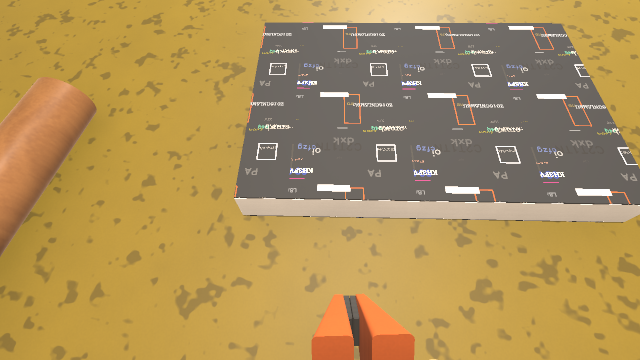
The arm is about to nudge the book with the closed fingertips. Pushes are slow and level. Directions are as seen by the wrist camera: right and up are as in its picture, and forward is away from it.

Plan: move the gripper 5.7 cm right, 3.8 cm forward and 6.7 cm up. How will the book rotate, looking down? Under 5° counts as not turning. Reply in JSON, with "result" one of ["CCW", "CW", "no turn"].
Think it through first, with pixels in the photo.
The push goes from [349, 308] to [452, 149].
In the photo, it goes mostly up.
The center of mass is at [419, 109].
The push's line passes right of the center of mass.
Pushing up, right of the center of mass, turns it counterclockwise.
Answer: {"result": "CCW"}
